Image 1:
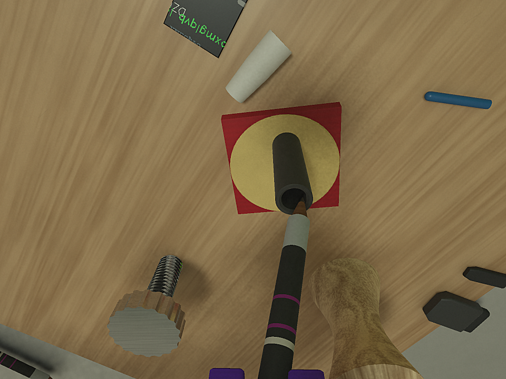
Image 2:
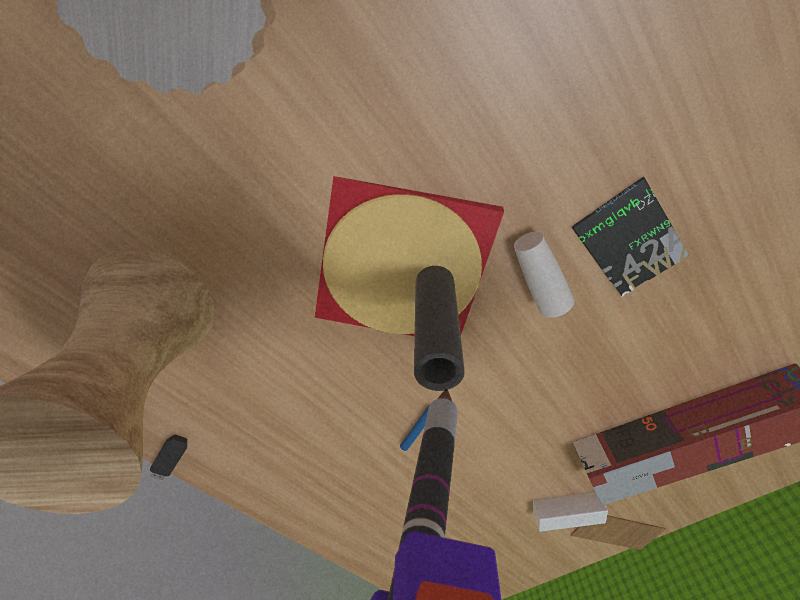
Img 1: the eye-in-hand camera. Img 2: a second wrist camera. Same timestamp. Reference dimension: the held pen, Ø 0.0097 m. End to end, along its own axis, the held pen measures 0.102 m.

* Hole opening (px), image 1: [294, 200]
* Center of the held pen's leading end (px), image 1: [302, 198]
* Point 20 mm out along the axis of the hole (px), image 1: [297, 226]
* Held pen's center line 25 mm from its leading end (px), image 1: [295, 240]
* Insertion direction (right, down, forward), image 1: [0.04, -0.55, 0.84]
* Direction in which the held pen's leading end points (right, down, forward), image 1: [0.22, -0.69, 0.68]
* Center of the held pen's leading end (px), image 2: [446, 389]
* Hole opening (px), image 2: [439, 373]
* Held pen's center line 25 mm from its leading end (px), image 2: [440, 429]
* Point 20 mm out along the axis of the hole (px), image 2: [441, 414]
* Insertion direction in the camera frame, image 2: [0.04, -0.55, 0.84]
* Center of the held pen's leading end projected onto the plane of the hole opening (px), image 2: [446, 382]
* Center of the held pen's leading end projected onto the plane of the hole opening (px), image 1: [301, 193]
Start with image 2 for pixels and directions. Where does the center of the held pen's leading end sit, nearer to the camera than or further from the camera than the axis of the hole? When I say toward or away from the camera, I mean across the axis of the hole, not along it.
Further
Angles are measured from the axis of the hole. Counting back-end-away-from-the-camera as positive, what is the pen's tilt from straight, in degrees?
-15 degrees
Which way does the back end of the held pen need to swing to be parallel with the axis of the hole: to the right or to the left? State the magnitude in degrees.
Right, 6°
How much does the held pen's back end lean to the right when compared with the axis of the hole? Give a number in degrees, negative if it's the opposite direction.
-6
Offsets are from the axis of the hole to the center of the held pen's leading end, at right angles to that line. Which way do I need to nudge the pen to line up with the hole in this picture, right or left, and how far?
Left, 2.3 mm
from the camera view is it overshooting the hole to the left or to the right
to the right
